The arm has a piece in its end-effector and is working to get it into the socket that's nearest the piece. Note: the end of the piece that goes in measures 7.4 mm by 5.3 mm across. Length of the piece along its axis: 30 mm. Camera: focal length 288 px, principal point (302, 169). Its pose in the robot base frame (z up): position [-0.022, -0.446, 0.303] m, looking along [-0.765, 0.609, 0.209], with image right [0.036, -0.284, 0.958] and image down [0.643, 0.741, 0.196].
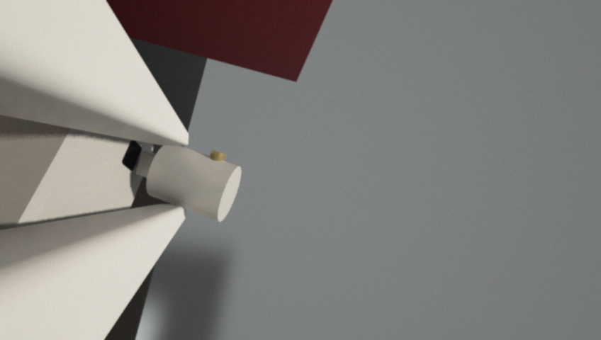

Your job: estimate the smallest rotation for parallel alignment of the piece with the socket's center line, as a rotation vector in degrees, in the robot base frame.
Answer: [5, -11, -3]
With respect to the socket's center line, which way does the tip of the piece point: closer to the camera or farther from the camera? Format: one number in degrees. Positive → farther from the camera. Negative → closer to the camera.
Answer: 5
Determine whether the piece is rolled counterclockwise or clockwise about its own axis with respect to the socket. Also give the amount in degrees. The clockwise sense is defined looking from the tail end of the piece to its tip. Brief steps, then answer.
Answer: Across its tip, its midline runs from (140, 173) to (147, 152)
Matched to the socket, that would run from (137, 172) to (150, 153)
So it's rolled about 24° counterclockwise
=> Counterclockwise, 24 degrees
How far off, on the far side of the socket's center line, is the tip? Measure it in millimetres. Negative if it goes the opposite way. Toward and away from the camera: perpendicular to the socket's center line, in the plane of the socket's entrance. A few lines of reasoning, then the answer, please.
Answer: Tip at (144, 162), socket at (132, 155)
Gap along the axis ≈ 1.5 mm
Pushed straight in, it lands at (139, 162)
Its miss has a component of 8.2 px farther from the camera
Scale that way ≈ 1.95 px/mm
Offset = 8.2 / 1.95 = 4.2 mm
=> 4.2
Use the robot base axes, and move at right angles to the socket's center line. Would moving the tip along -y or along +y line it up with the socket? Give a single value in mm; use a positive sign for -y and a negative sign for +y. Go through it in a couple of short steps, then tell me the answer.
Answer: Move down in the image ≈ -2.0 mm, along [0.66, 0.75, 0.06]
Move farther from the camera ≈ -4.2 mm, along [-0.74, 0.63, 0.25]
y: -2.0 × 0.75 + -4.2 × 0.63 = -4.1 mm
=> 4.1
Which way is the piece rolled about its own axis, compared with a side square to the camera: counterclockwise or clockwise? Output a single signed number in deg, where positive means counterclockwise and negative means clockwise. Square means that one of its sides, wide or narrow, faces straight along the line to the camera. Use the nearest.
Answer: 9
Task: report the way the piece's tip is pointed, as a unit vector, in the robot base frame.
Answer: [-0.33, 0.10, -0.94]
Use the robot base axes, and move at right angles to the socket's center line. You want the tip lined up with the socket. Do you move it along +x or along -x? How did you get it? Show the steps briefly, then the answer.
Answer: Move down in the image ≈ -2.0 mm, along [0.66, 0.75, 0.06]
Move farther from the camera ≈ -4.2 mm, along [-0.74, 0.63, 0.25]
x: -2.0 × 0.66 + -4.2 × -0.74 = 1.8 mm
=> +x
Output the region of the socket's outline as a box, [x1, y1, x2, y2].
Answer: [121, 138, 142, 171]
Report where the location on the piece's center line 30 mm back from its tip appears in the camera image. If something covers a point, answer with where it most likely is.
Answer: (229, 193)
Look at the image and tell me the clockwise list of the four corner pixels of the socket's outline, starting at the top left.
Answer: (132, 138), (142, 148), (132, 171), (121, 162)
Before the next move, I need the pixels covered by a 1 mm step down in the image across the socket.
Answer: 3.3
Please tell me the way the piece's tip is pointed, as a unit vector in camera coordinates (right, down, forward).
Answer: [-0.94, -0.32, 0.12]
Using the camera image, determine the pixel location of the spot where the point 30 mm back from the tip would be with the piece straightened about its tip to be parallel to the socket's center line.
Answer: (236, 174)
